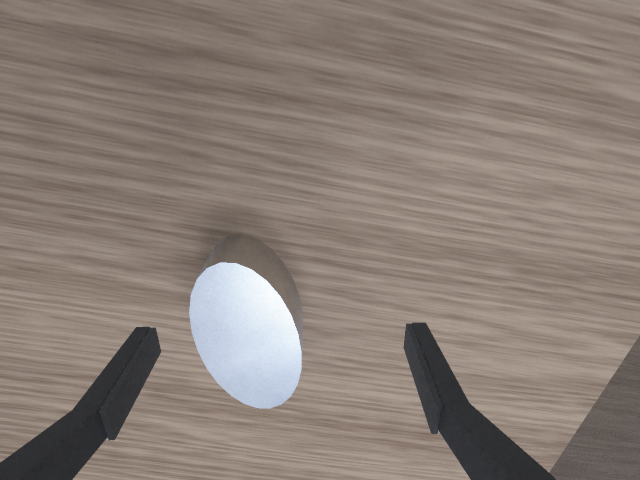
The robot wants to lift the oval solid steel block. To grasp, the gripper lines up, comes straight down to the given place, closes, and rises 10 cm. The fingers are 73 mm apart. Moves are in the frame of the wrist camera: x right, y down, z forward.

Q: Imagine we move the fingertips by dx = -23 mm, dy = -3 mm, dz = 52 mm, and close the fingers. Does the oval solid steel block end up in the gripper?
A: Yes.

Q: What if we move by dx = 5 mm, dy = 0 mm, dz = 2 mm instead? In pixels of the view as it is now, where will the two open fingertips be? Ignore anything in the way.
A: (179, 337) and (420, 333)

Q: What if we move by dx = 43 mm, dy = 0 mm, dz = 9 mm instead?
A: (305, 332) and (532, 328)

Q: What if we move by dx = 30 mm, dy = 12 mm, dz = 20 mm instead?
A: (270, 357) and (478, 354)

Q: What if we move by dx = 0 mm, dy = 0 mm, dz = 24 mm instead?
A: (187, 322) and (389, 318)

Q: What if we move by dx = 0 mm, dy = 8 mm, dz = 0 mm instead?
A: (159, 365) and (404, 361)

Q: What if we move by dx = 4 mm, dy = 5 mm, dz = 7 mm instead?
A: (179, 348) and (410, 344)

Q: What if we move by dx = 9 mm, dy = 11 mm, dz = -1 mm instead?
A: (187, 376) and (435, 372)
